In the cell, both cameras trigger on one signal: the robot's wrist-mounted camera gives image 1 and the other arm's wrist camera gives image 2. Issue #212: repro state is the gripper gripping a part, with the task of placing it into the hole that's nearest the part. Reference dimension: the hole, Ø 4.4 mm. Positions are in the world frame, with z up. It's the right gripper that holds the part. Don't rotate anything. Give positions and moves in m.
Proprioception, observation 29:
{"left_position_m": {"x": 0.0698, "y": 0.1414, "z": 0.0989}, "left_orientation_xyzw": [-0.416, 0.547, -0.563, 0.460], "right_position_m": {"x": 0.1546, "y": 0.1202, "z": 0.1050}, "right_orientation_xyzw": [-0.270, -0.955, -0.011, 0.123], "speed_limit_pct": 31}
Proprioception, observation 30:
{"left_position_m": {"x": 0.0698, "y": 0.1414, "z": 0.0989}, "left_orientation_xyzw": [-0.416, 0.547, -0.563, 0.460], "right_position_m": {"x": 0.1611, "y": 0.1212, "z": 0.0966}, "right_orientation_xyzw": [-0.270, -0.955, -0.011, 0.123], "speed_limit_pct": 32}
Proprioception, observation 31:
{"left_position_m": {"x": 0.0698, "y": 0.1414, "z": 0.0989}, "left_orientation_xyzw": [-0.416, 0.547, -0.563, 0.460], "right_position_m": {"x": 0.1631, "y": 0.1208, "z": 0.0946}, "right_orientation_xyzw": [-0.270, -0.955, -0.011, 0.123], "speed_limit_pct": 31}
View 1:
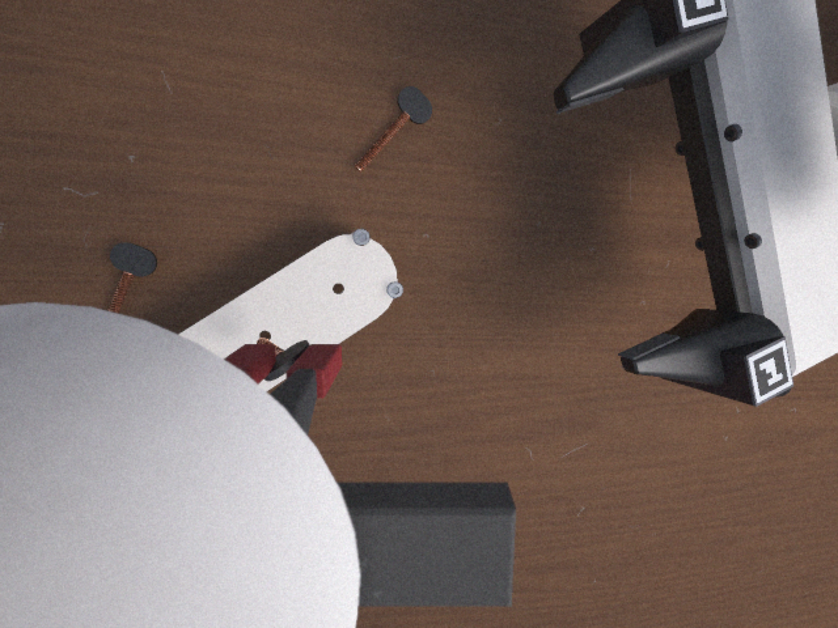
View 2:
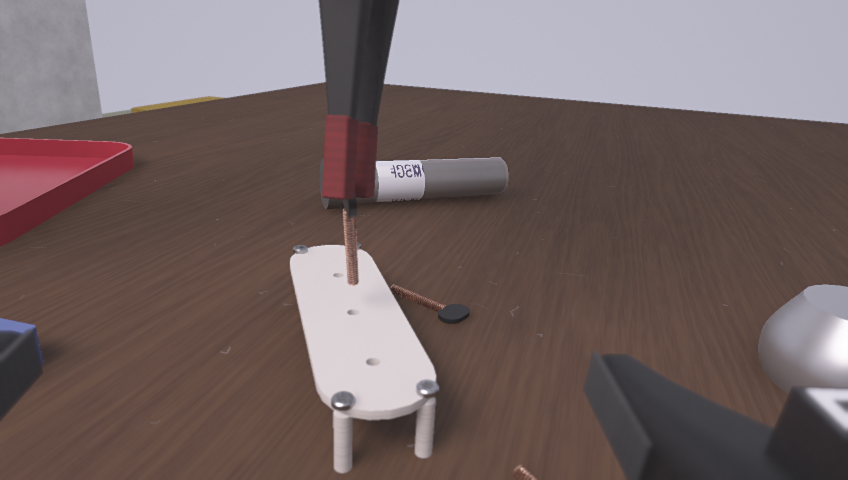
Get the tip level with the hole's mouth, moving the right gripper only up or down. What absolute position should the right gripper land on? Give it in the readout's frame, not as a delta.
{"x": 0.1631, "y": 0.1208, "z": 0.0831}
